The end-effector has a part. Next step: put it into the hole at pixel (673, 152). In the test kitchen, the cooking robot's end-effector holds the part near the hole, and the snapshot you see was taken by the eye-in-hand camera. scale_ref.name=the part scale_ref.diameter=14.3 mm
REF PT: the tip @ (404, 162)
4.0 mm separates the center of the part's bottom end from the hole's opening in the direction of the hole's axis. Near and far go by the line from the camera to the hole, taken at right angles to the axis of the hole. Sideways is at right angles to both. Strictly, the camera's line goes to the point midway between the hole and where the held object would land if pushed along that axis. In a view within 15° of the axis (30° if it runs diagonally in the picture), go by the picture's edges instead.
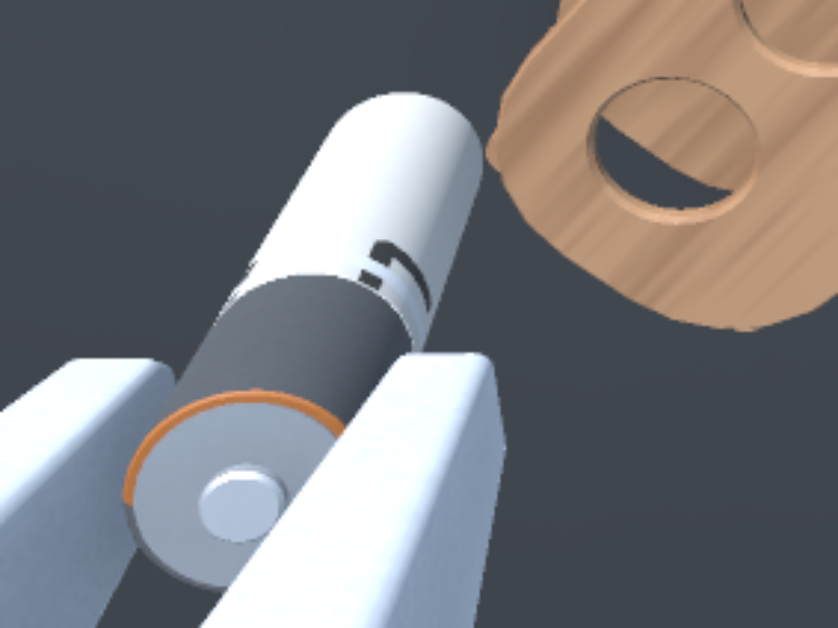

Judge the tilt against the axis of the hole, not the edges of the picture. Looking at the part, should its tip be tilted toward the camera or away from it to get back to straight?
toward

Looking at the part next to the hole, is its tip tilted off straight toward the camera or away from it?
Its tip is tilted off away from the camera.

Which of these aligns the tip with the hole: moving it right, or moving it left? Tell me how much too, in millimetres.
22.6 mm right

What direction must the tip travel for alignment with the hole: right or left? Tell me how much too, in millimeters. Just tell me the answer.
22.6 mm right

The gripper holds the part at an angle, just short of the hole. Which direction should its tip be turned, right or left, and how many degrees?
Right, 4 degrees

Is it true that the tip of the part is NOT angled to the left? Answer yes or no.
no
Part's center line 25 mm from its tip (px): (341, 296)
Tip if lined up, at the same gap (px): (666, 175)
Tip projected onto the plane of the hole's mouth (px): (418, 138)
